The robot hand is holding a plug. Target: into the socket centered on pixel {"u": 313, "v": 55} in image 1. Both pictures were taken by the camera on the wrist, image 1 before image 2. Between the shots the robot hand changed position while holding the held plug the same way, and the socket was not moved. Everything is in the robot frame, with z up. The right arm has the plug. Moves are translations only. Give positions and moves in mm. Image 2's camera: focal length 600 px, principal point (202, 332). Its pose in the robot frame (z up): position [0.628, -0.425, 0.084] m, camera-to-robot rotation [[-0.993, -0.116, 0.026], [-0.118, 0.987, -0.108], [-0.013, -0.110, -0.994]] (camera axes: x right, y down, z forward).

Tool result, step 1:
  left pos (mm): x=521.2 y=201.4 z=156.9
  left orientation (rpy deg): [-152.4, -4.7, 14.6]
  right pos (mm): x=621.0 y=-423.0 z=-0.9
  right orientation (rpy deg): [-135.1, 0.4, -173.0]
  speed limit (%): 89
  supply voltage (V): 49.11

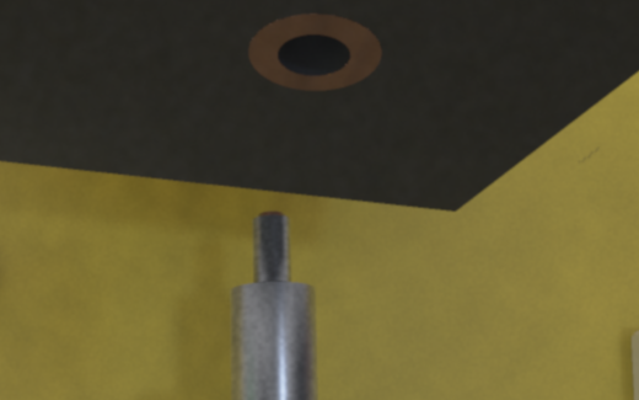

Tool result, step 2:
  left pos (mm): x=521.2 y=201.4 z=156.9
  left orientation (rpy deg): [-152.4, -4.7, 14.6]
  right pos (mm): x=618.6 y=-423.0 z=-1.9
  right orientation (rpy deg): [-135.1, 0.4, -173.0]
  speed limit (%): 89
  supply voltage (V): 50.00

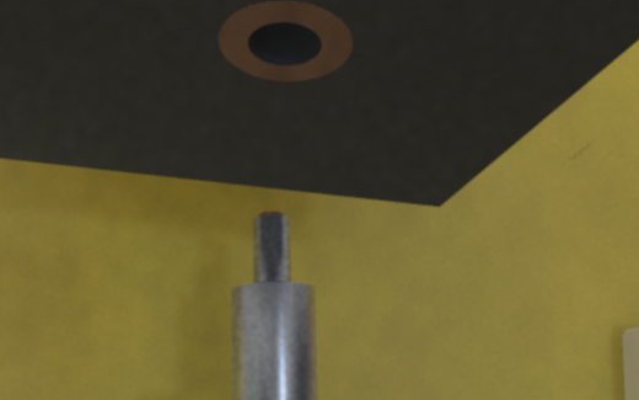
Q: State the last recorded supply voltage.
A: 50.00 V

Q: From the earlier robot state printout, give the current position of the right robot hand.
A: x=618.6 y=-423.0 z=-1.9
